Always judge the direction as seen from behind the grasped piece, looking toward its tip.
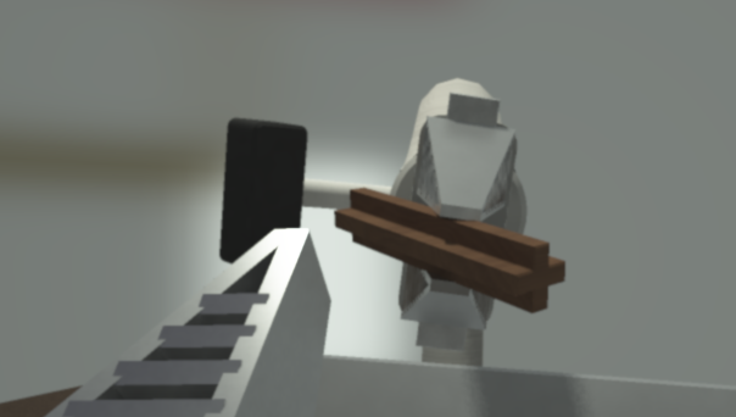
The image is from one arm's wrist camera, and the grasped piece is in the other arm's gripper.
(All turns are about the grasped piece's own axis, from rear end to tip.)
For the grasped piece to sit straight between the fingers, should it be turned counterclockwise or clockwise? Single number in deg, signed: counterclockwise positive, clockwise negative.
11
